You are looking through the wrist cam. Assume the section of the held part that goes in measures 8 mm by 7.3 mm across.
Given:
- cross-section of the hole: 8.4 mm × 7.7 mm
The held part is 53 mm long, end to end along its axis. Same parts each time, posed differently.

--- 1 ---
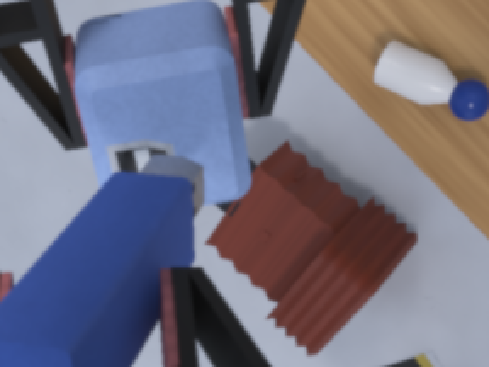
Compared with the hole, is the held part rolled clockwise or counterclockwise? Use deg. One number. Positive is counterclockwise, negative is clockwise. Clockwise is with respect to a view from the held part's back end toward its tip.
-6
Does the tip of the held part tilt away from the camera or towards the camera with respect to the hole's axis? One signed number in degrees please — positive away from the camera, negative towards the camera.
11

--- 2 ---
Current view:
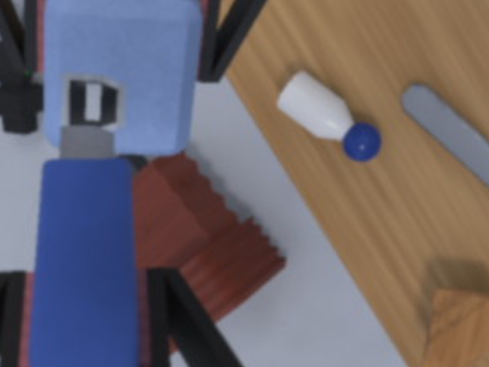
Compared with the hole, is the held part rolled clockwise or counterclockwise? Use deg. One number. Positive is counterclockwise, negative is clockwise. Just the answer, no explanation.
4
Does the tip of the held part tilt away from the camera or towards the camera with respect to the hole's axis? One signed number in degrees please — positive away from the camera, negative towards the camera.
0

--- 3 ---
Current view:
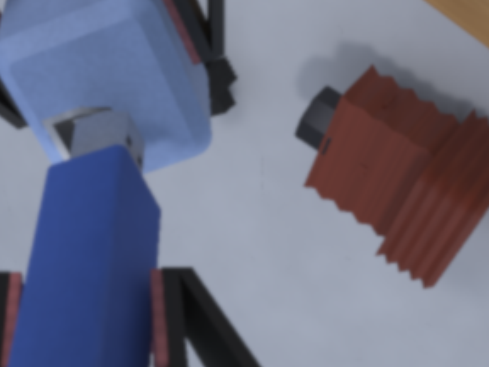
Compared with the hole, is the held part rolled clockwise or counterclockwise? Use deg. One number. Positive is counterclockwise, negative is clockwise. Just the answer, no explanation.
1
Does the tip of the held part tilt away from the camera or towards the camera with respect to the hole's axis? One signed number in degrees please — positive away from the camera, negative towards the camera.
-3

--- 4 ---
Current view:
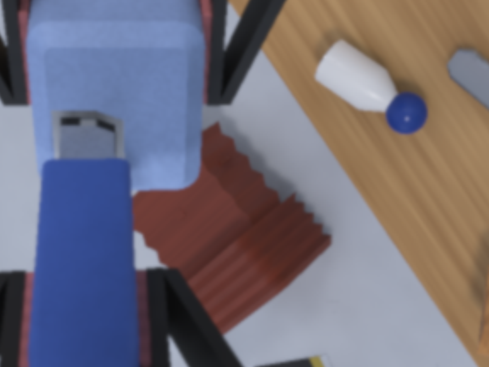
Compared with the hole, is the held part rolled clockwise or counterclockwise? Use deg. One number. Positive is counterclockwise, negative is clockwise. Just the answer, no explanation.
0
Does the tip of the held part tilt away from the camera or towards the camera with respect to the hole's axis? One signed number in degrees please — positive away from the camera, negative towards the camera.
3

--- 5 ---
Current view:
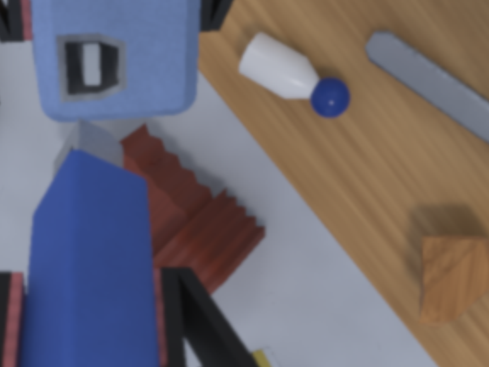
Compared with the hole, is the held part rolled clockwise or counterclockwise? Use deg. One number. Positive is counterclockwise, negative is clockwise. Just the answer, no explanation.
-29
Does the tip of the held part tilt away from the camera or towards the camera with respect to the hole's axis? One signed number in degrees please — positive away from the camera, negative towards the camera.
1

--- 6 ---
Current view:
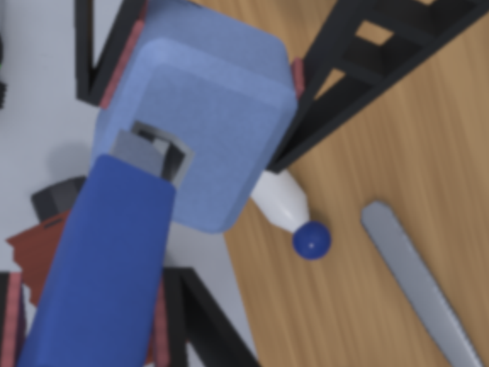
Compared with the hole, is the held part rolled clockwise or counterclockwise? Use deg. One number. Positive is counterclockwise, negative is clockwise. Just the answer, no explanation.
-2
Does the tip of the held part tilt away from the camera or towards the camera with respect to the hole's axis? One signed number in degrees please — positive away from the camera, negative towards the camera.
2

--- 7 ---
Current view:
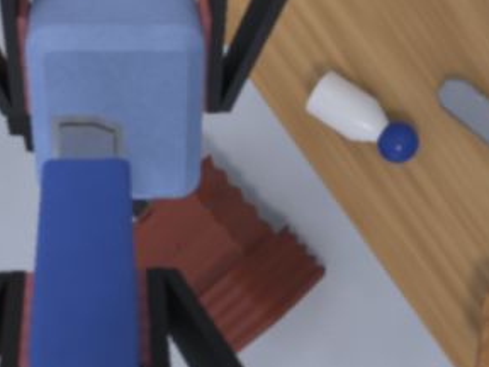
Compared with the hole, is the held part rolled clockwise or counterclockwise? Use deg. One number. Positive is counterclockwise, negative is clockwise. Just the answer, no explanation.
0
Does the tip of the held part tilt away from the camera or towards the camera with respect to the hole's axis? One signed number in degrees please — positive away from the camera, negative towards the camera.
0

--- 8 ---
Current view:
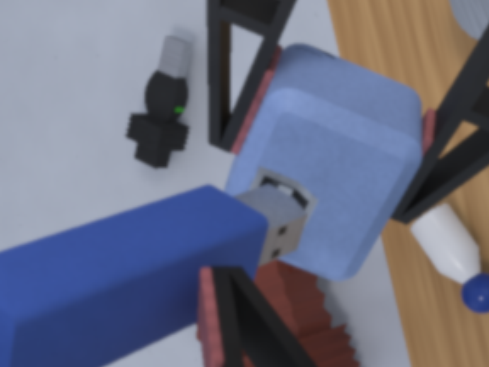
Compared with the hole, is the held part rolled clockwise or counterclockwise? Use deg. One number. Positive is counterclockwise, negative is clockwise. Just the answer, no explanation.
10
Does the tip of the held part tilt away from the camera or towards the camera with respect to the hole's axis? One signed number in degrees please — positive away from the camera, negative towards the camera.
8
